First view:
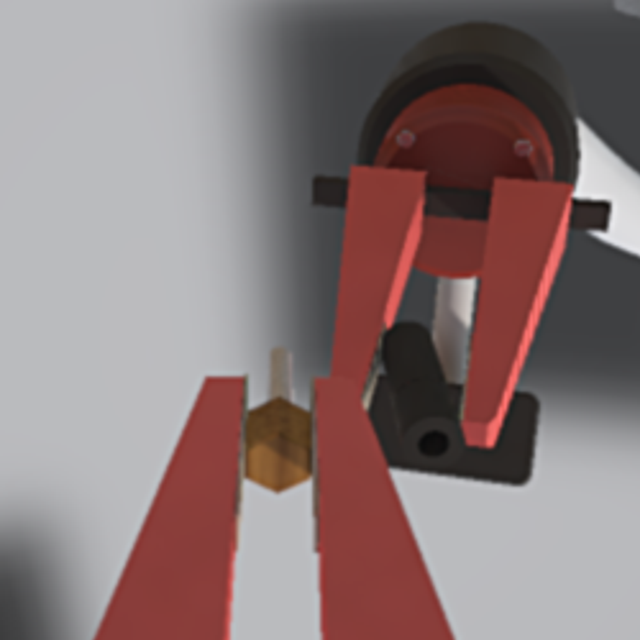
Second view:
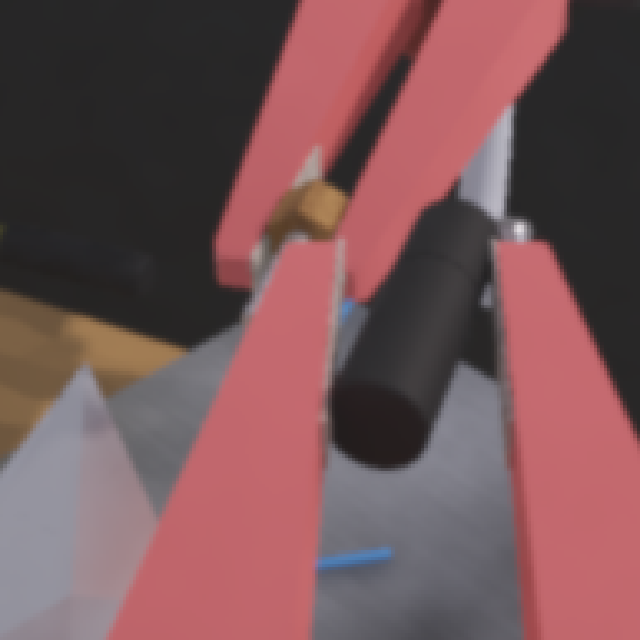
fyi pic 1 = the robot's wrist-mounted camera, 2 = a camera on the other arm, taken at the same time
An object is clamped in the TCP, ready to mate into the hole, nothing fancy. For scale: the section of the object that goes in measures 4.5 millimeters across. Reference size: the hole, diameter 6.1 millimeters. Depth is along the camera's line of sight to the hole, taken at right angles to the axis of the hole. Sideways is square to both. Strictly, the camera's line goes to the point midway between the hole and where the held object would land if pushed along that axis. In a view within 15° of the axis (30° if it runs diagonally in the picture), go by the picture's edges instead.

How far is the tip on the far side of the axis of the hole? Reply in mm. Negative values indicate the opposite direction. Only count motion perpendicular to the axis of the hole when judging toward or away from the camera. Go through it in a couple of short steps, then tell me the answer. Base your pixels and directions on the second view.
Tip at (255, 324), hole at (457, 237)
Gap along the axis ≈ 0.2 mm
Pushed straight in, it lands at (254, 324)
Its miss has a component of 172.1 px to the far side
Scale that way ≈ 5.83 px/mm
Offset = 172.1 / 5.83 = 29.5 mm
Answer: +29.5
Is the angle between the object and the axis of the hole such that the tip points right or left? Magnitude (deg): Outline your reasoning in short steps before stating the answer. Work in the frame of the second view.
Tip at (255, 324)
30 mm back along its center line: (313, 216)
If it were straight, that would be at (319, 221)
The difference has a component of 7.2 px left
At about 6.17 px/mm, that's 7.2 / 6.17 = 1.2 mm
Its tail end leans asin(1.2 / 30) = 2° that way, so its tip points right
Answer: Right, 2°
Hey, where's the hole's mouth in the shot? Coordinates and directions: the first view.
(433, 444)
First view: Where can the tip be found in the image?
(279, 356)
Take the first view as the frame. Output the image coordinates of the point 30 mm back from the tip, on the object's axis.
(278, 454)
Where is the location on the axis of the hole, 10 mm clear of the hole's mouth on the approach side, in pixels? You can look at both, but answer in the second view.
(473, 201)
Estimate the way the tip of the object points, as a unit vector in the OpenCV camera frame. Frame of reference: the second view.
[-0.22, 0.51, -0.83]
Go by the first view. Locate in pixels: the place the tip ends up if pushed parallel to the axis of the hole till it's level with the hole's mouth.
(279, 356)
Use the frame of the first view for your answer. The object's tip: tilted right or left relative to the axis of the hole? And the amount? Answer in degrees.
Right, 2°
